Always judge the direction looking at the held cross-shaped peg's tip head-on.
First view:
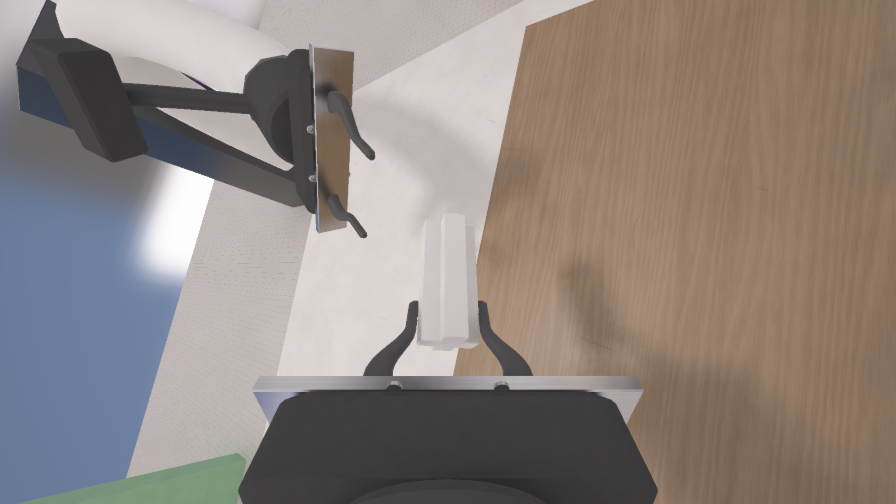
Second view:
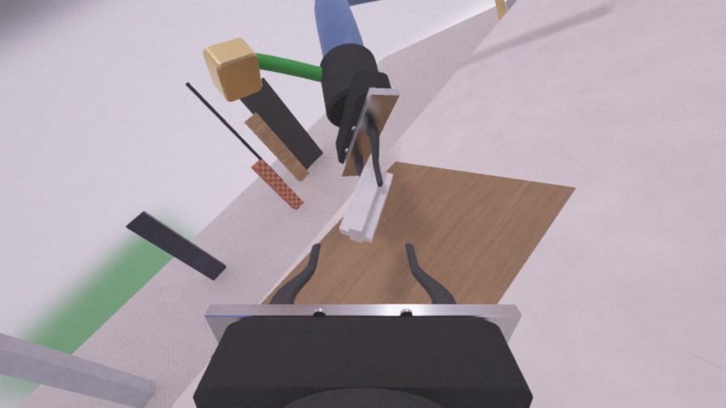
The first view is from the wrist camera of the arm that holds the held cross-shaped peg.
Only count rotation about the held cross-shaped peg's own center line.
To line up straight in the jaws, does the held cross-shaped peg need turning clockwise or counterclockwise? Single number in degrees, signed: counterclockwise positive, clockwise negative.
-15.7
